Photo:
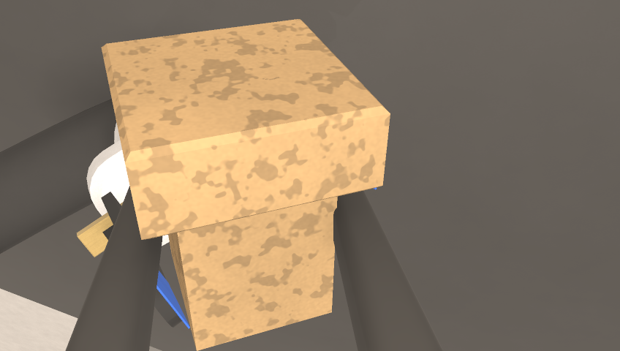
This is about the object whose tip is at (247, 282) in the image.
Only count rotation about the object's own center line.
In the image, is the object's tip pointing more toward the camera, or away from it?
away
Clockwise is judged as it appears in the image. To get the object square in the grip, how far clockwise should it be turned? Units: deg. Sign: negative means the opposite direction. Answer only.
14
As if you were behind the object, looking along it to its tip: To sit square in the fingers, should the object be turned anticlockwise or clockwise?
clockwise
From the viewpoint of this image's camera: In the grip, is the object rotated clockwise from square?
no
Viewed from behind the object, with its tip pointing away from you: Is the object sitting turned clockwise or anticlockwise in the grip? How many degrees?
14 deg anticlockwise
